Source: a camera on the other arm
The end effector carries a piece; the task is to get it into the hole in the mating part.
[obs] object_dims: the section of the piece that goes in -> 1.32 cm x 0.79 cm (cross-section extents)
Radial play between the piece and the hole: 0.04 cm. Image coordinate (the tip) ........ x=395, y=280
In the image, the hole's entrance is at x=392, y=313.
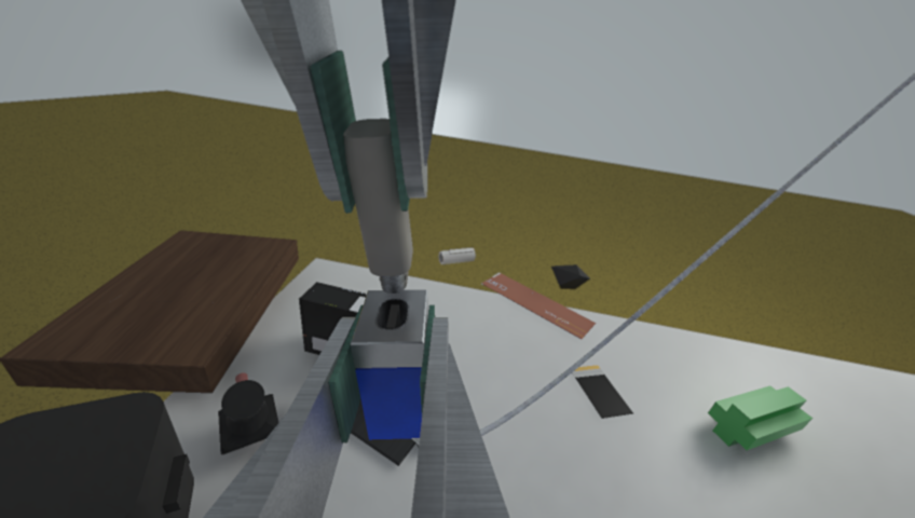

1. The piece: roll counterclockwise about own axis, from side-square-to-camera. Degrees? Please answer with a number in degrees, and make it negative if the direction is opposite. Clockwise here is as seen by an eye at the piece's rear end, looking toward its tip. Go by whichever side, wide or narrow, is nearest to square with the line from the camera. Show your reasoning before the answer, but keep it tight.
Across its tip, its midline runs from x=383, y=280 to x=407, y=279
Square to the camera, that would run from x=382, y=282 to x=407, y=278
So it's rolled about 12° clockwise
So: -12

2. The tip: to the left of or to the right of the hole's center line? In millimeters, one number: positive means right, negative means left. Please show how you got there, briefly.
Tip at x=395, y=280, hole at x=392, y=313
Gap along the axis ≈ 3.4 mm
Pushed straight in, it lands at x=396, y=289
Its miss has a component of 5.9 px right
Scale that way ≈ 3.29 px/mm
Offset = 5.9 / 3.29 = 1.8 mm
So: 1.8

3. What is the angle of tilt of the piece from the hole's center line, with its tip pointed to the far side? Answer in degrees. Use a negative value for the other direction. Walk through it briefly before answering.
If it were straight, the piece would be seen about 57° from end-on
It's seen about 51° from end-on
Its rear end leans 57 - 51 = 6° to the near side, so its tip points to the far side
So: 6

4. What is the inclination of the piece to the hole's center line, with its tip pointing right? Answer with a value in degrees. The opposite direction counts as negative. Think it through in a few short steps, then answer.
Tip at x=395, y=280
30 mm back along its center line: x=381, y=194
If it were straight, that would be at x=386, y=190
The difference has a component of 5.2 px left
At about 3.71 px/mm, that's 5.2 / 3.71 = 1.4 mm
Its rear end leans asin(1.4 / 30) = 3° that way, so its tip points right
So: 3

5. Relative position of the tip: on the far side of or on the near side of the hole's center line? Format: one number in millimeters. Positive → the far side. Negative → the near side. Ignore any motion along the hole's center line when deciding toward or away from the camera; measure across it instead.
12.3

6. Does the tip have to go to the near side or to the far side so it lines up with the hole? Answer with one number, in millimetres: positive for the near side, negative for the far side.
12.3

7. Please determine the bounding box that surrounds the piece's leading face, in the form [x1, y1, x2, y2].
[381, 267, 408, 294]

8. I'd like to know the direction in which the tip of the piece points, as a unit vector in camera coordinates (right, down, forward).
[0.02, 0.80, 0.59]

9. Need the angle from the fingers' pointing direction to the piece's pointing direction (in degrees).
0
